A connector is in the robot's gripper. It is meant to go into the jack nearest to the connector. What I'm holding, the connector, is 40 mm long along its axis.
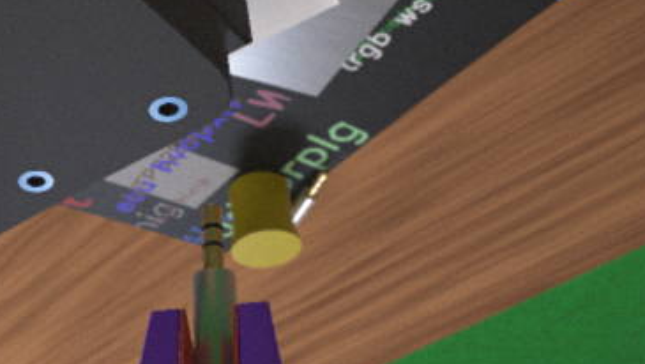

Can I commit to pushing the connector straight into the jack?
No. Tilt the connector's tail end 3° to the right, pivoting on its leading end. Move the connector 6.0 mm to the left and 0.8 mm further from the camera. Then push it straight in.
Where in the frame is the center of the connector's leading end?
(211, 207)
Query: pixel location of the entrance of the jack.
(168, 109)
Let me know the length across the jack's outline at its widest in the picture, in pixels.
22 px
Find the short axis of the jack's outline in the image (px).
14 px
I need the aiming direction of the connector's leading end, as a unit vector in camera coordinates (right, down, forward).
[-0.05, -0.91, 0.40]
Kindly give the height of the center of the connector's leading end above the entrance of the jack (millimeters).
23.2 mm
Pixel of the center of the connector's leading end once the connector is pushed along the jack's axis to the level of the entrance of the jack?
(201, 103)
